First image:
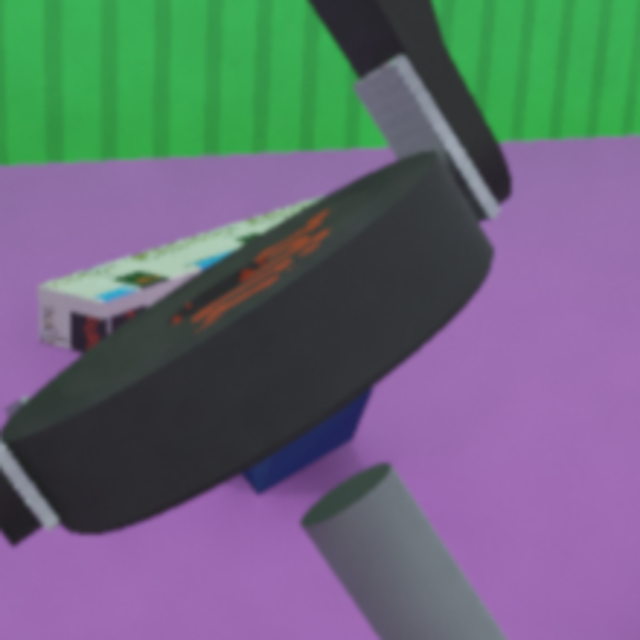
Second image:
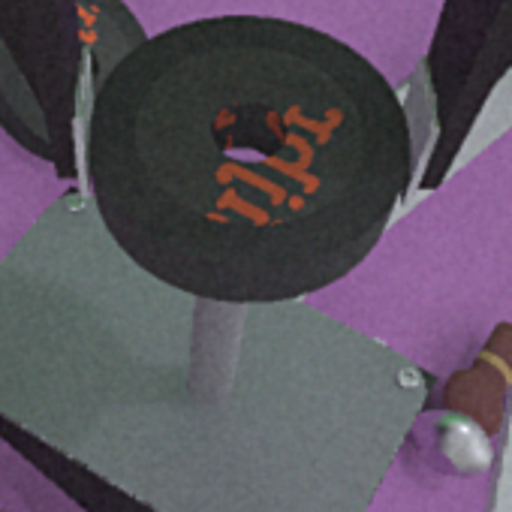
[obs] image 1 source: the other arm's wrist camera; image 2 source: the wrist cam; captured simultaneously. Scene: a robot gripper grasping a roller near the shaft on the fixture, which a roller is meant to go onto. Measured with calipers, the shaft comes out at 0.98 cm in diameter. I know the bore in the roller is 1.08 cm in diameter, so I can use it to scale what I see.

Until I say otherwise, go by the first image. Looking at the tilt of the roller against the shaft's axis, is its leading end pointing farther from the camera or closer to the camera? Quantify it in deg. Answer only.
farther, 1°
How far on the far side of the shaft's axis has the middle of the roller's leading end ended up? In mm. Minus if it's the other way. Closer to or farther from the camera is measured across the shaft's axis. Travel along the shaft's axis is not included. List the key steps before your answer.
The first image: leading end at (281, 388), shaft at (345, 494)
The second image: leading end at (242, 176), shaft at (230, 232)
Let g be the gap along the axis, d the offset away from the first image's camera, and s the offset to the right in the first image
s ≈ 0.5 mm
In the first image it looks 10.9 mm out along the axis: 0.97 g + 0.23 d = 10.9
In the second image it looks 8.4 mm out along the axis: 0.59 g + 0.8 d - 0.04 s = 8.4
Solving: g = 10.6 mm, d = 2.7 mm
Answer: 2.7
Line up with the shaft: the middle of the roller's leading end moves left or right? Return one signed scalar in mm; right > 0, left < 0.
-0.5
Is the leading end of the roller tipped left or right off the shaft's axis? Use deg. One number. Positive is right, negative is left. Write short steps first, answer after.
Leading end at (281, 388)
10 mm back along its center line: (217, 293)
If it were straight, that would be at (216, 293)
The difference has a component of 0.8 px right
At about 11.52 px/mm, that's 0.8 / 11.52 = 0.1 mm
Its tail end leans asin(0.1 / 10) = 1° that way, so its leading end points left
Answer: -1
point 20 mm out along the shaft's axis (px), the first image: (217, 305)
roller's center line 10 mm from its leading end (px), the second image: (248, 131)
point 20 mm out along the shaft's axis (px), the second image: (241, 146)
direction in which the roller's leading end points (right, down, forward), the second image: [0.00, 0.44, 0.90]
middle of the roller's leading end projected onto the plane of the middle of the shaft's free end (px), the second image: (236, 219)
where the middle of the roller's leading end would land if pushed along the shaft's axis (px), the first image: (346, 485)
